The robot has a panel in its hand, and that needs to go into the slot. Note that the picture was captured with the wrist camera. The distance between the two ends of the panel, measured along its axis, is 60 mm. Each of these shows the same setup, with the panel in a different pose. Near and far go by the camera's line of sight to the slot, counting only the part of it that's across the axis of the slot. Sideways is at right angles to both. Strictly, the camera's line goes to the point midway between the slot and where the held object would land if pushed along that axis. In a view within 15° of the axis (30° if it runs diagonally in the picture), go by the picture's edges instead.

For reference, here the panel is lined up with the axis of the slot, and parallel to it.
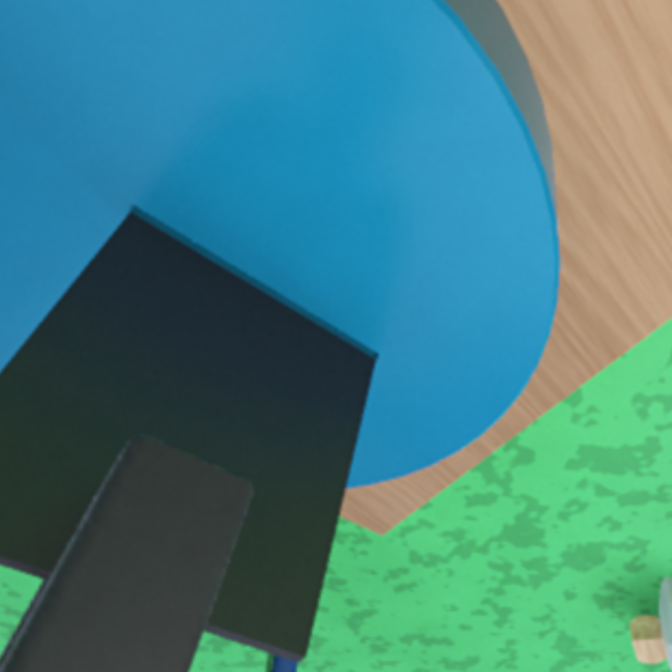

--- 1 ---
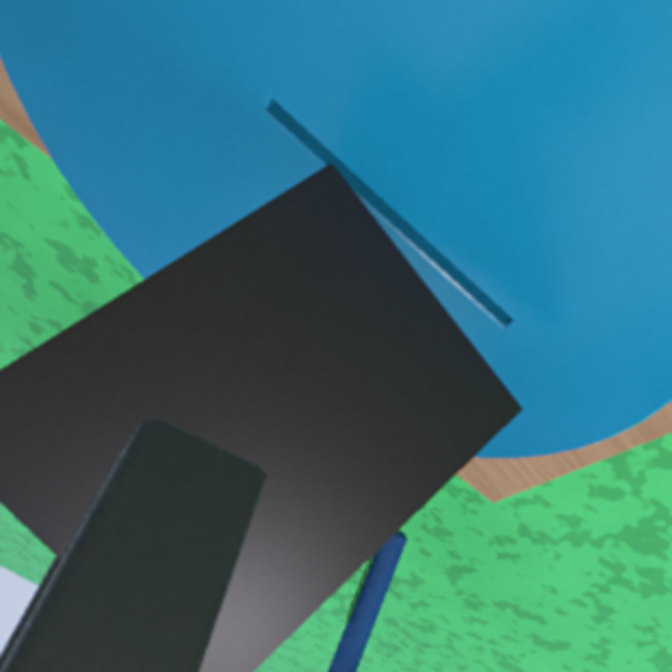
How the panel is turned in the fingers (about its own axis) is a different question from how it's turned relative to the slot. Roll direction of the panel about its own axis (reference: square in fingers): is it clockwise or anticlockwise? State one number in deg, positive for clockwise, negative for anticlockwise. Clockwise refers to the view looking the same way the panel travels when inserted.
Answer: 8
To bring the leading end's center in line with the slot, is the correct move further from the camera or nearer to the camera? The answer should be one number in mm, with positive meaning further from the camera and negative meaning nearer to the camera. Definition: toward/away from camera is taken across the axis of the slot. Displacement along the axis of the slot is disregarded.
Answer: -2.1
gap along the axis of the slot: 5.4 mm
